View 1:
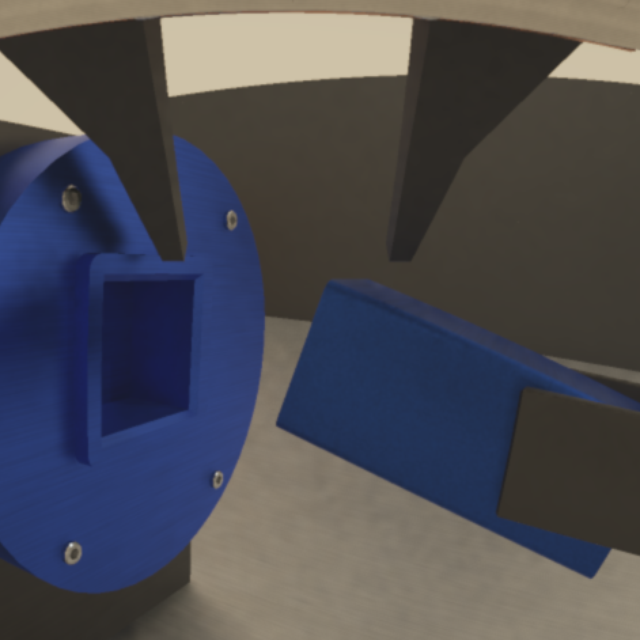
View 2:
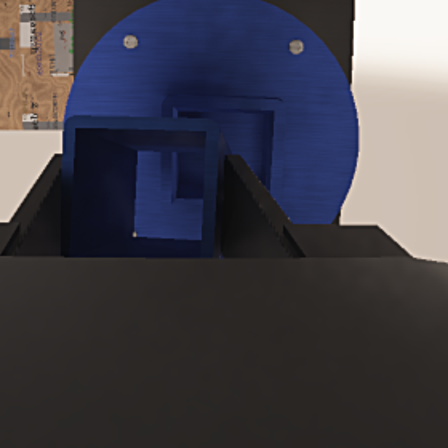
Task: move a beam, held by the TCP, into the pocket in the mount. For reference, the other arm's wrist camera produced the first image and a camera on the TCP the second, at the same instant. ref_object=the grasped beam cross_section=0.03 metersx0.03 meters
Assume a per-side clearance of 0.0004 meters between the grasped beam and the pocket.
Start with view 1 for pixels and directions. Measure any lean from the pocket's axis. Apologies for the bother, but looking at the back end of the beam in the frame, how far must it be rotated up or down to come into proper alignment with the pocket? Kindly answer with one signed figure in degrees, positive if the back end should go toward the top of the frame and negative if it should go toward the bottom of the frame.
+15°
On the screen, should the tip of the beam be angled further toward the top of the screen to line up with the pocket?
No
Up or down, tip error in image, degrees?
Up 15°
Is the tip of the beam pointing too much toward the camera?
Yes
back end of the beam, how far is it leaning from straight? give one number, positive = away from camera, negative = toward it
+7°
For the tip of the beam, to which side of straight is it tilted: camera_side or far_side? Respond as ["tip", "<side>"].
["tip", "camera_side"]
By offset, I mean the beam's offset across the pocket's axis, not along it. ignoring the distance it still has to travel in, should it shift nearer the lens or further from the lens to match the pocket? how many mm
nearer the lens, 12 mm
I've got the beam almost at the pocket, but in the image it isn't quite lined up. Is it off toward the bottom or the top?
top
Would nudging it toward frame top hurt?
Yes
